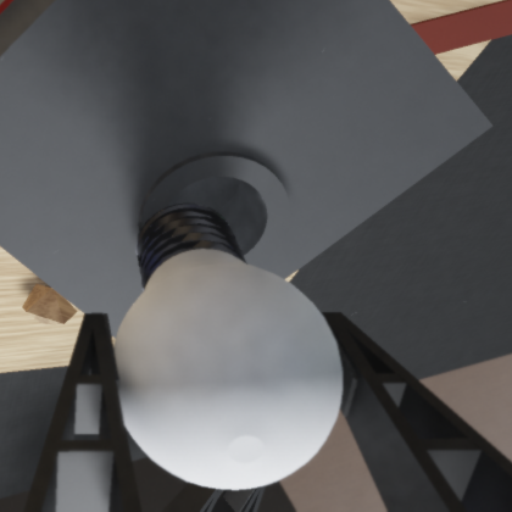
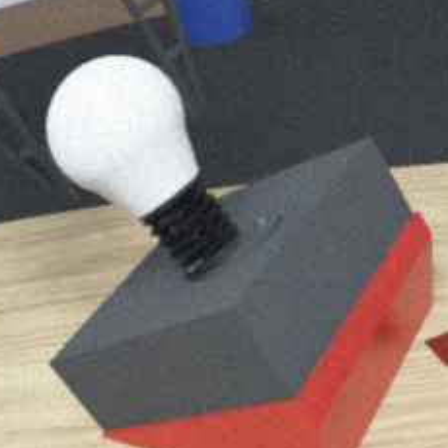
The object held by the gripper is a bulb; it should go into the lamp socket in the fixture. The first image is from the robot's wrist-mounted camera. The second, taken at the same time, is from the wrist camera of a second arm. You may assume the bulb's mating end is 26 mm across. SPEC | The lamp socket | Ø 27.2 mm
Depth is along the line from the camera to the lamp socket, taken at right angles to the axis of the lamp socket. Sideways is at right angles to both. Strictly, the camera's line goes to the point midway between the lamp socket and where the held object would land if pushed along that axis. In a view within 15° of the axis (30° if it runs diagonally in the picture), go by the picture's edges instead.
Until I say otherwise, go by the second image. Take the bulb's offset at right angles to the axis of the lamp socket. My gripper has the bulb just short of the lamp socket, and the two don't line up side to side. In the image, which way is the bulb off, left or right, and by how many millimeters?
Left, 8 mm
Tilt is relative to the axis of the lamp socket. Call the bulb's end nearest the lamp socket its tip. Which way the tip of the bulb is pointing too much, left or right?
It points too much to the right.
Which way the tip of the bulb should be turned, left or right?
It should be turned to the left.
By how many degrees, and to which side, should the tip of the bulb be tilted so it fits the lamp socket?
3° to the left
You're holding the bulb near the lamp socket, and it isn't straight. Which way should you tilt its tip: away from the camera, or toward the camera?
away
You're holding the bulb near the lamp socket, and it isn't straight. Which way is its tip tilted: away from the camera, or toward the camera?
toward
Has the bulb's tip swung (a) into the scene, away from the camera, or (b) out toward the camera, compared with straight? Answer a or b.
b
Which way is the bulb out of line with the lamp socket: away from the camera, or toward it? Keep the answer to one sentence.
It is out of line toward the camera.
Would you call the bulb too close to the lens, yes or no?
Yes
